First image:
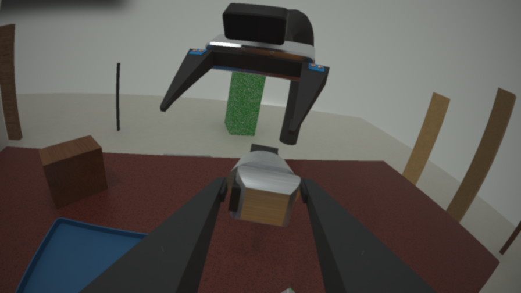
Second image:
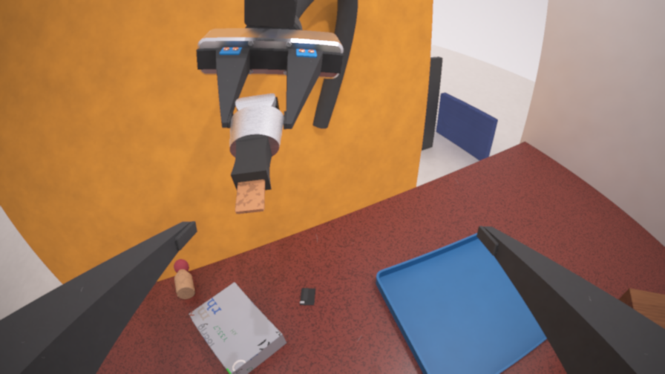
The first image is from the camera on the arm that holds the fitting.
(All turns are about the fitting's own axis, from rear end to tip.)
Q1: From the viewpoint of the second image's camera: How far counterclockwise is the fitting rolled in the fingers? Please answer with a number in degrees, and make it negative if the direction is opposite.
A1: 10.3
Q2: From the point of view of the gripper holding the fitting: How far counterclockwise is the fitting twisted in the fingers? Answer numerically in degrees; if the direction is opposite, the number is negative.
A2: -10.3
